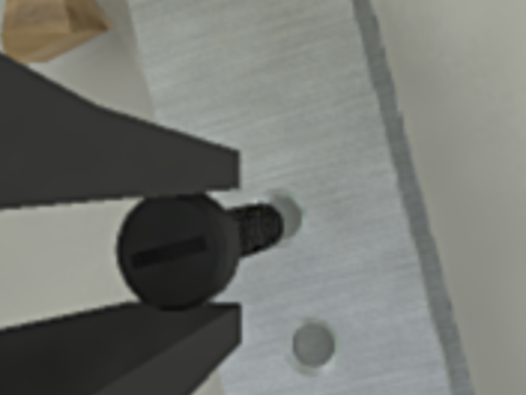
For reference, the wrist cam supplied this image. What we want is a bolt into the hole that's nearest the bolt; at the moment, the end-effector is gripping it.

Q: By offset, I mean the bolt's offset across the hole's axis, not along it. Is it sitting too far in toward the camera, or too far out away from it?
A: Too far in toward the camera
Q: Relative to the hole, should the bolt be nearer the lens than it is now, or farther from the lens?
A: Farther
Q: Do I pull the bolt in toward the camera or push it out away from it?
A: Push it out away from the camera, 5.8 mm.
